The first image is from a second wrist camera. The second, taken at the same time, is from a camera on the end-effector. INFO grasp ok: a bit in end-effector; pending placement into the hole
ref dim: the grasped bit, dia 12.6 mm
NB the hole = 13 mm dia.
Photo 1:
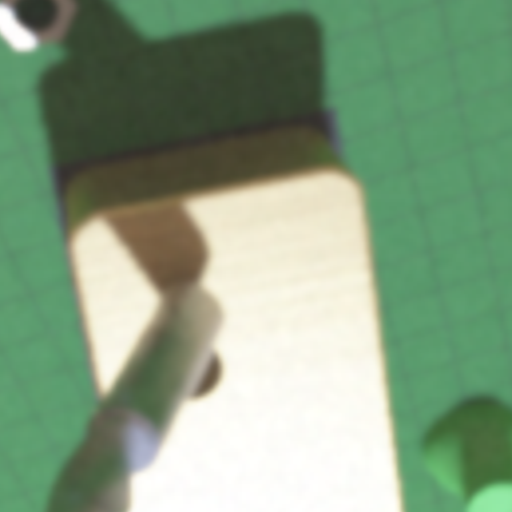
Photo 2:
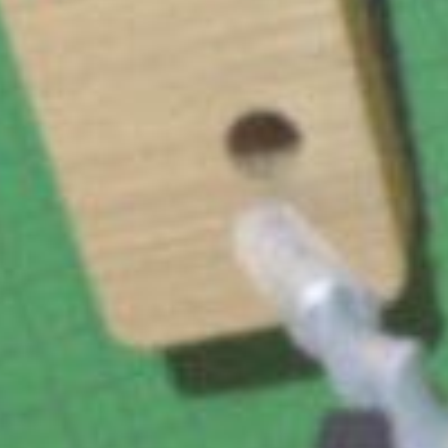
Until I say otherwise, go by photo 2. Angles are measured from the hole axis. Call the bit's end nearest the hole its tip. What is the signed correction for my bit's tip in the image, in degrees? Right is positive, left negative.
16°
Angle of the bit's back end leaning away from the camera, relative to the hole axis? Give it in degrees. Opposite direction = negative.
-15
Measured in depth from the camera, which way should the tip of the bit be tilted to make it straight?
Toward the camera
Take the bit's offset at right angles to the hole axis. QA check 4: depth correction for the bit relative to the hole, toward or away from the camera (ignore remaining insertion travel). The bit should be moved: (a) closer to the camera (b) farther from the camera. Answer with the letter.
a
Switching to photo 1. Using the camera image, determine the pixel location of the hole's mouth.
(190, 371)
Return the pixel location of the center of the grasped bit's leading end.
(192, 311)
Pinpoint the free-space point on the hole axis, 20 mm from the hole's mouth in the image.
(201, 415)
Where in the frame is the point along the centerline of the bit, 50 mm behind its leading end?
(110, 464)
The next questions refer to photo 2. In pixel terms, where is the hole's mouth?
(264, 145)
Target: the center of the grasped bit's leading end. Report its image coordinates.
(268, 238)
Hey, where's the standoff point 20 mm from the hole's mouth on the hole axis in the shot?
(248, 194)
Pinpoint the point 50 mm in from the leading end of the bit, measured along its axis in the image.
(349, 334)
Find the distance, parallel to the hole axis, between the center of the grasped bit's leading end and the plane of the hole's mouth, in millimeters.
5.8 mm
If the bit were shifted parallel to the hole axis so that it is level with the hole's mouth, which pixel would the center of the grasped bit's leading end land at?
(272, 223)
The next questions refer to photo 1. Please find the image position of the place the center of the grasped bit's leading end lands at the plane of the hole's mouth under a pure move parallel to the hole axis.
(189, 300)
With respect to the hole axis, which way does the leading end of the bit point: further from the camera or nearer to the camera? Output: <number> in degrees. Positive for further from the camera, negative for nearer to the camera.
-3
